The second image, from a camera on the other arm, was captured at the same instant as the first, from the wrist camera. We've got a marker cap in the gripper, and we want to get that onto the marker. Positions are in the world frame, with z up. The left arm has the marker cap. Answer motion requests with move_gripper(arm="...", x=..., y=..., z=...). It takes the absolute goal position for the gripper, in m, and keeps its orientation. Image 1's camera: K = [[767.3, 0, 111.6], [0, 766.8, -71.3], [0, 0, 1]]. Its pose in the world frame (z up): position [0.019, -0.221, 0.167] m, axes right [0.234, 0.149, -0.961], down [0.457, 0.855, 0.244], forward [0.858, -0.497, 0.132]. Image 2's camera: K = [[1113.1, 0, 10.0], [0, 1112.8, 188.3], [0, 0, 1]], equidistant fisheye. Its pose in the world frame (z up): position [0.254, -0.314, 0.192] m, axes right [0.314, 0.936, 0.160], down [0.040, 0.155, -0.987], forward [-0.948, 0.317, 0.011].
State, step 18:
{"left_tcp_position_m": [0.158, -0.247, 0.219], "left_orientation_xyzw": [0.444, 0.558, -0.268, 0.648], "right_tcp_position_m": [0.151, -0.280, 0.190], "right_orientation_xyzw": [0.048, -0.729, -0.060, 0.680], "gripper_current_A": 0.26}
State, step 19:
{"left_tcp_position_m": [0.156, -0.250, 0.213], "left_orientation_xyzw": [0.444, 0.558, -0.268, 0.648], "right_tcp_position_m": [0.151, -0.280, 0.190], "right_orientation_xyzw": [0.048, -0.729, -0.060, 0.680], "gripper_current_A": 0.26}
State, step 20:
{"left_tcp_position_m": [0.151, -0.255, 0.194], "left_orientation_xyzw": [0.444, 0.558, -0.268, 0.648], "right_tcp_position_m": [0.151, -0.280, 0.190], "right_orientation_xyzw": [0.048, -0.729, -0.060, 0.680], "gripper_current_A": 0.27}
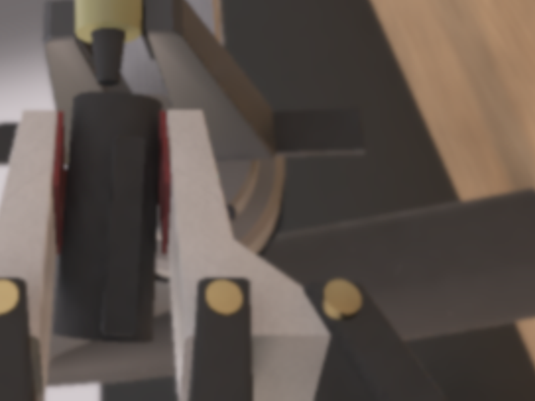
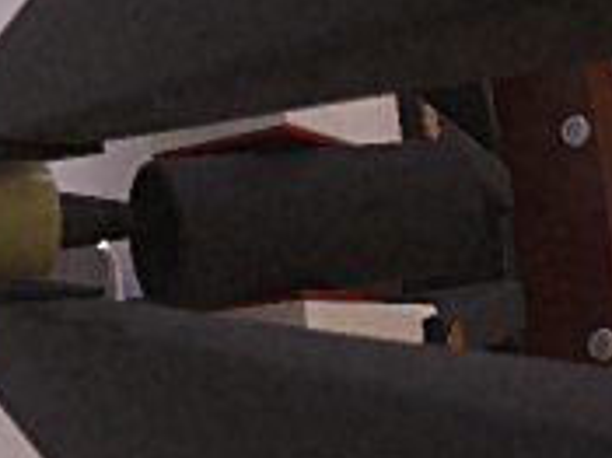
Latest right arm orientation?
[0.048, -0.729, -0.060, 0.680]
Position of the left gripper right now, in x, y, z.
[0.151, -0.255, 0.194]
